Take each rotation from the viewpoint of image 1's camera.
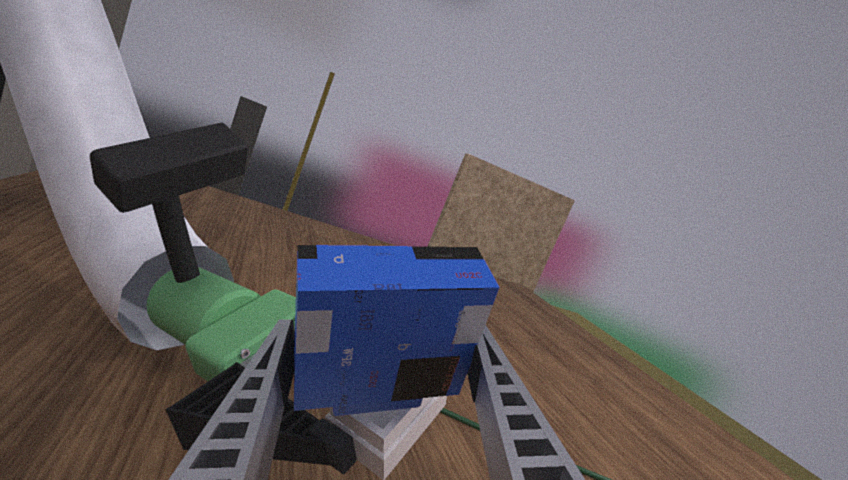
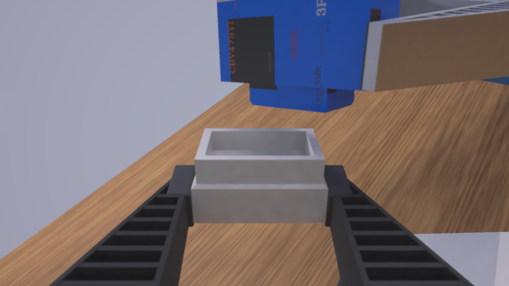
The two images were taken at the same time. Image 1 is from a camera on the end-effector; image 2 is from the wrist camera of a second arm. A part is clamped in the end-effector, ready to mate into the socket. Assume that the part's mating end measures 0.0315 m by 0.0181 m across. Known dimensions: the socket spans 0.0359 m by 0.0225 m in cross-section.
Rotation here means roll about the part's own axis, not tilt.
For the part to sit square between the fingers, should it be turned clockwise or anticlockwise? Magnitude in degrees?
10° clockwise
